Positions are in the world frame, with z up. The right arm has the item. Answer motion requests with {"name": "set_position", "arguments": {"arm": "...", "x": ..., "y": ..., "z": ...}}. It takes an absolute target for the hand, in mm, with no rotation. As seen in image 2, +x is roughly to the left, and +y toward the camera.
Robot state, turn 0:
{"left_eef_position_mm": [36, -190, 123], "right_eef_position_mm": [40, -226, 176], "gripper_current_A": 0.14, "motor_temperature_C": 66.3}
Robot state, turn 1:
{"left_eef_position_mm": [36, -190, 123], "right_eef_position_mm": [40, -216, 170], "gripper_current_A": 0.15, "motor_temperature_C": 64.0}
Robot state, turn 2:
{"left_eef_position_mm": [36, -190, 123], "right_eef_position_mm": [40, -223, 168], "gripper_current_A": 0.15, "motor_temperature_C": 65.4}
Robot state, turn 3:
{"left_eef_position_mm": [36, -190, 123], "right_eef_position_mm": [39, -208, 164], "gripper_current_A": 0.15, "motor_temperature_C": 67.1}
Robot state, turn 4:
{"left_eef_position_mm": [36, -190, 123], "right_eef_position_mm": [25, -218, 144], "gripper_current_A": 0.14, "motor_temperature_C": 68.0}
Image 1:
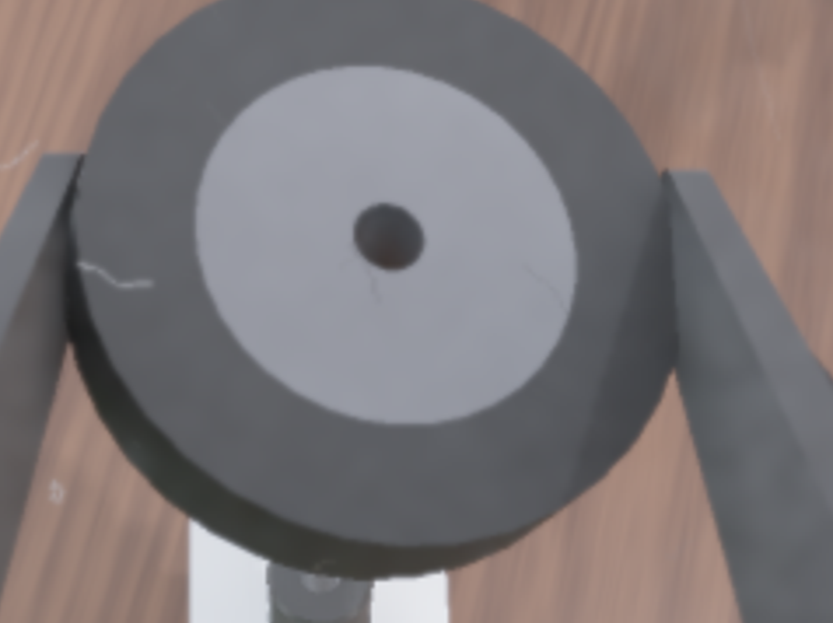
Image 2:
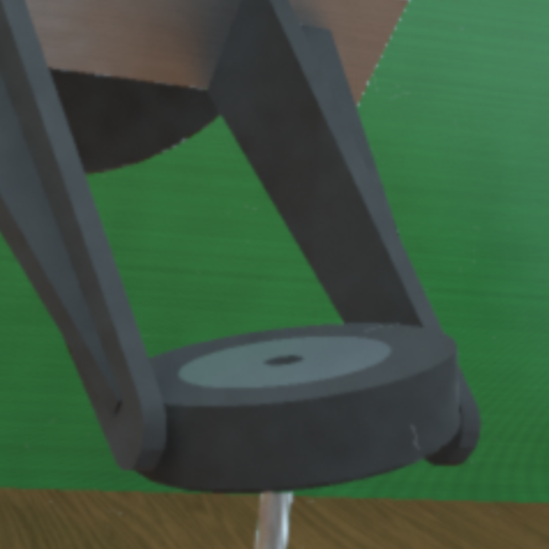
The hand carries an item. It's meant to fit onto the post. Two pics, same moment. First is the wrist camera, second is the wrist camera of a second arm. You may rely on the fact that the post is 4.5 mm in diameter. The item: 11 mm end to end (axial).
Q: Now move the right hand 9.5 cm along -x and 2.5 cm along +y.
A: {"name": "set_position", "arguments": {"arm": "right", "x": -70, "y": -193, "z": 144}}
